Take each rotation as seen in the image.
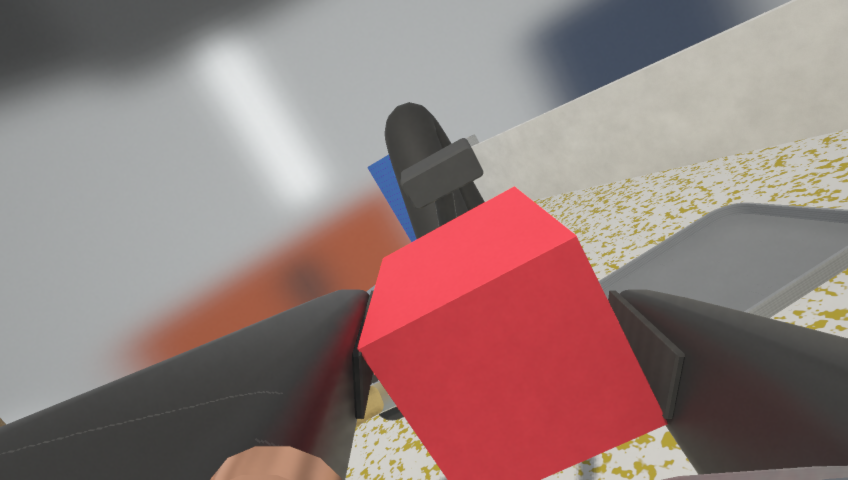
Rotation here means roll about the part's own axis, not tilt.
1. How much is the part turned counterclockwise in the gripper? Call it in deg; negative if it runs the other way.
30
